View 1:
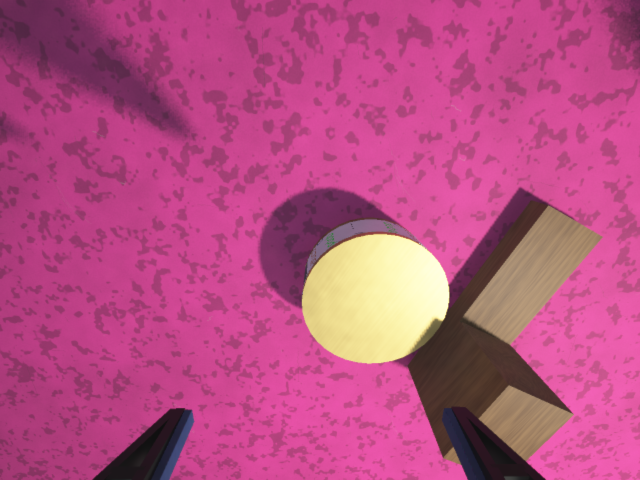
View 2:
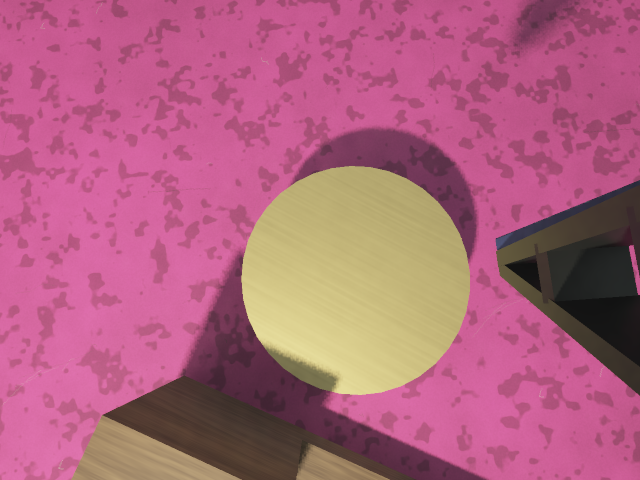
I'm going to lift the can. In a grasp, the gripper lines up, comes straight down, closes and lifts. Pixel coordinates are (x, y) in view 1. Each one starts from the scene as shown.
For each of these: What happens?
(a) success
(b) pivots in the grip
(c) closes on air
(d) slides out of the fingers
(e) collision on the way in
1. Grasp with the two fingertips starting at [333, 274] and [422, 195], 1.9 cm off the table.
e
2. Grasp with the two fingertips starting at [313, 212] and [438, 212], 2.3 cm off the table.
c
